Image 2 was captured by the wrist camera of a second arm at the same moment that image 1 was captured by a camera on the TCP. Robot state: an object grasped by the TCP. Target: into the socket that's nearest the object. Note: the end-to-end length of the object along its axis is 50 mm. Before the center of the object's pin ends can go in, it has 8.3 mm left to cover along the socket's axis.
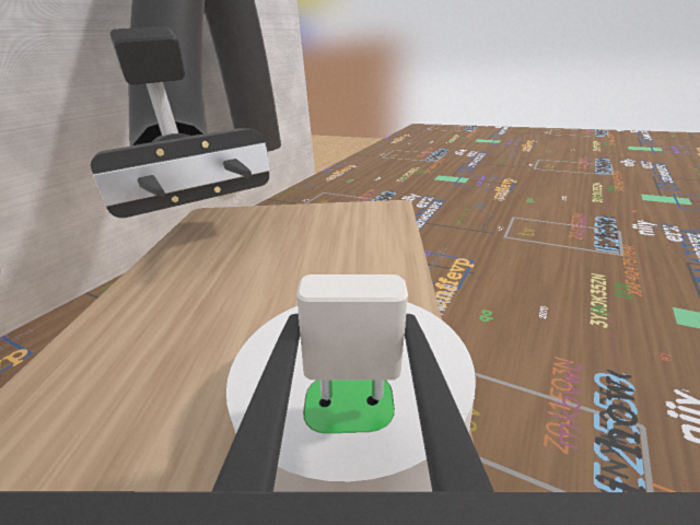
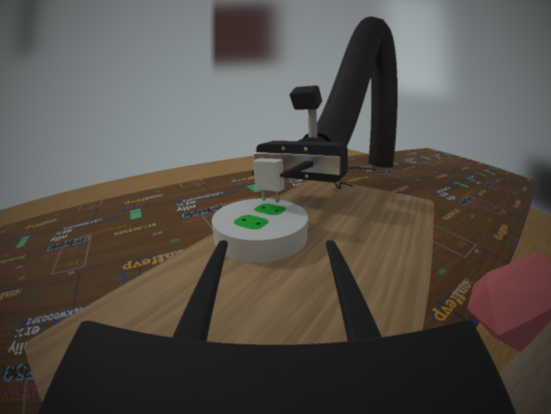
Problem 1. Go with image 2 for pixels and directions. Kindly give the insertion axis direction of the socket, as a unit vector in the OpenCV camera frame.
[0.01, 0.92, 0.39]

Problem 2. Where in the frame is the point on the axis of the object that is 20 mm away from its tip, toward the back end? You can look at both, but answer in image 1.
[352, 356]

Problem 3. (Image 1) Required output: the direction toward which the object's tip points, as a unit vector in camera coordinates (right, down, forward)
[0.00, 0.87, 0.49]

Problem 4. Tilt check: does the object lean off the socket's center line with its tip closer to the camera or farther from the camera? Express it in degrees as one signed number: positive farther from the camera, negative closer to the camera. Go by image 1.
0

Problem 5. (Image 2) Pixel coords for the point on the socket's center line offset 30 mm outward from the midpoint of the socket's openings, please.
[269, 184]

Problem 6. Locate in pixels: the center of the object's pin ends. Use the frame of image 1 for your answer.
[352, 395]

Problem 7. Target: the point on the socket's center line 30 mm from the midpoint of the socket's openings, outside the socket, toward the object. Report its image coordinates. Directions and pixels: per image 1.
[343, 344]

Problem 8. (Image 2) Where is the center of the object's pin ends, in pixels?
[270, 201]

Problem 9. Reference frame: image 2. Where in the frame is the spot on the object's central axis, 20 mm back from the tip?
[269, 184]

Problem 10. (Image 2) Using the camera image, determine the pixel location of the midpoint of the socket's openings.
[270, 209]

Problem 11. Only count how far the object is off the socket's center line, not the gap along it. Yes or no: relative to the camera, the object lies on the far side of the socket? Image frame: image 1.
No

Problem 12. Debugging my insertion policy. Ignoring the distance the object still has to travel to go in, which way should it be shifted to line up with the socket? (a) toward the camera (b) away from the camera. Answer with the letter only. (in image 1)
b

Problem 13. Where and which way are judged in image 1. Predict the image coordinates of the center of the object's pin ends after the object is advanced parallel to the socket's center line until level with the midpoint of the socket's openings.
[353, 410]

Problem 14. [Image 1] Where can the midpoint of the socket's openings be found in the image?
[348, 401]

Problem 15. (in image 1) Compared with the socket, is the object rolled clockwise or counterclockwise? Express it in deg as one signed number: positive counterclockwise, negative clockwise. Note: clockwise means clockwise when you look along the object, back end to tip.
0

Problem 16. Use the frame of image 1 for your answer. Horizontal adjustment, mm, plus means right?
-1 mm

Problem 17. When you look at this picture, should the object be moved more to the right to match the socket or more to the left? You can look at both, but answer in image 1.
left

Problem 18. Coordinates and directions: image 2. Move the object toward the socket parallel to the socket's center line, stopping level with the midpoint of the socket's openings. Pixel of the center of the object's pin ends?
[270, 207]

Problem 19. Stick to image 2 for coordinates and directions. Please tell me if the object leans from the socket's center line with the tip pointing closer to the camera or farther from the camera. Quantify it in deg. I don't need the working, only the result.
2° closer

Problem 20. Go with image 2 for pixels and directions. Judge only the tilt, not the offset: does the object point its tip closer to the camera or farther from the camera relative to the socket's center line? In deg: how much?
2° closer

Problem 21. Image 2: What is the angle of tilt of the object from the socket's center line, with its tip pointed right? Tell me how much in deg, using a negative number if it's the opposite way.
3

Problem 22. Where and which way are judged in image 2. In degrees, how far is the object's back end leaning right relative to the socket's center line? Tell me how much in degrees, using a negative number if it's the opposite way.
-3

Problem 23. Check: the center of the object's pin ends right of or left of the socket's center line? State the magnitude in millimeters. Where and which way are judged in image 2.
1 mm right
